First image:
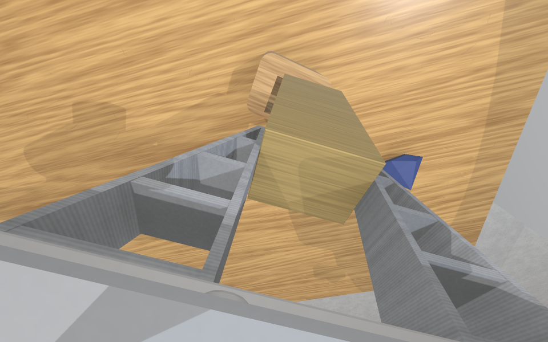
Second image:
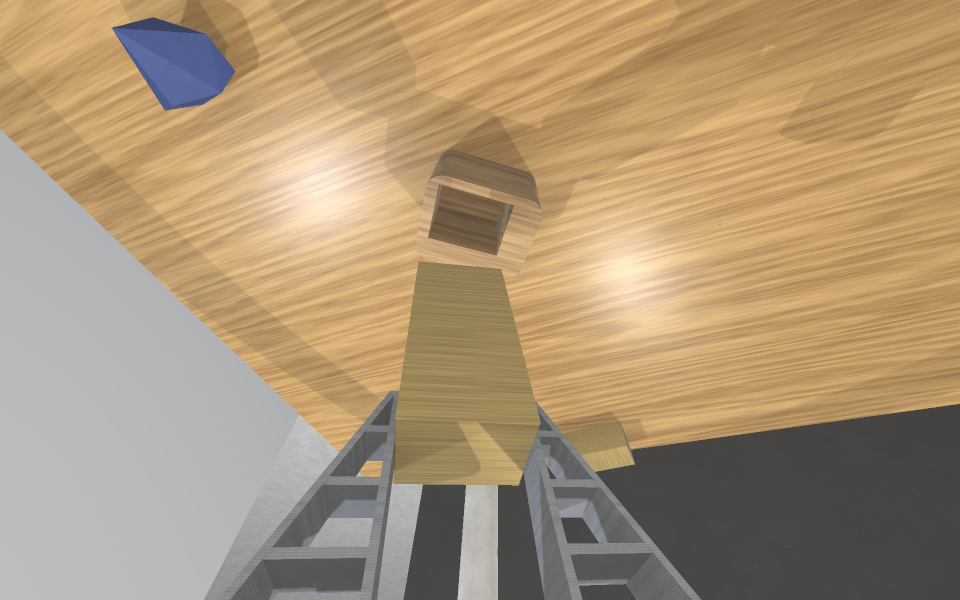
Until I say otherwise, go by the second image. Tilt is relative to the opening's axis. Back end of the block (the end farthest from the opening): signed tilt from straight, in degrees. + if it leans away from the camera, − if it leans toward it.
-5°
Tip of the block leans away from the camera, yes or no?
Yes
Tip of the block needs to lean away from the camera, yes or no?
No
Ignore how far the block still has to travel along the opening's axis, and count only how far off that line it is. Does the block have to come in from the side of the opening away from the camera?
Yes
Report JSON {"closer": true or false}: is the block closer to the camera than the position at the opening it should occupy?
{"closer": false}
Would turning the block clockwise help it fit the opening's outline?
Yes.
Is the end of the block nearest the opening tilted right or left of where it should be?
left
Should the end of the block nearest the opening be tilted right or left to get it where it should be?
right
